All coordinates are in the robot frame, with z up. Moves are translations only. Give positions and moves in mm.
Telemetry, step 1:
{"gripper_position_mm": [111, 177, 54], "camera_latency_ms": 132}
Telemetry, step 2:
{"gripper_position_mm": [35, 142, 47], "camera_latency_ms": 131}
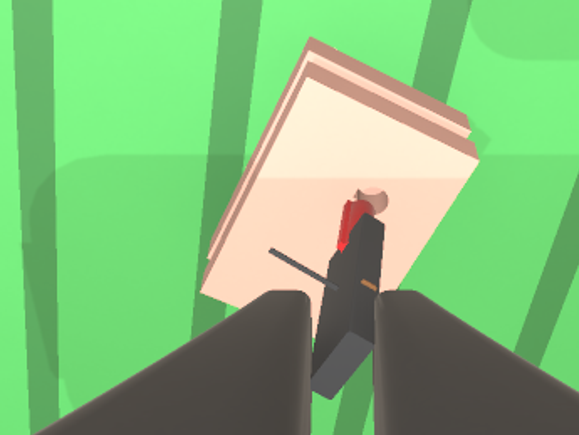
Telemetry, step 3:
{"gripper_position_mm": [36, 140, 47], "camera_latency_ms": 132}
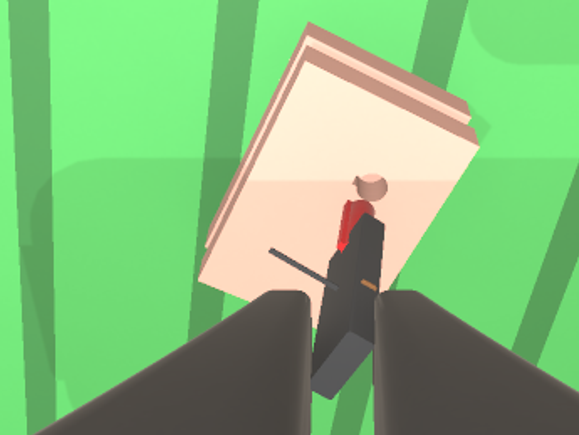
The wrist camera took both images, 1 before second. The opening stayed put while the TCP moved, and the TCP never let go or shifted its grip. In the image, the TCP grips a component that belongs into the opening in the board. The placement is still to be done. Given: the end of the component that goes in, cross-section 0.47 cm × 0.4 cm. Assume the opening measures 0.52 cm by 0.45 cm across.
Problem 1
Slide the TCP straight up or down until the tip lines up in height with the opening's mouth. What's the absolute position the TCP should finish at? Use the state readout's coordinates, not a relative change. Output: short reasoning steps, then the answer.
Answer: Now at [36, 140, 47]
Move by [0, 0, -1]
x: 36 + 0 = 36
y: 140 + 0 = 140
z: 47 - 1 = 46
Answer: [36, 140, 46]
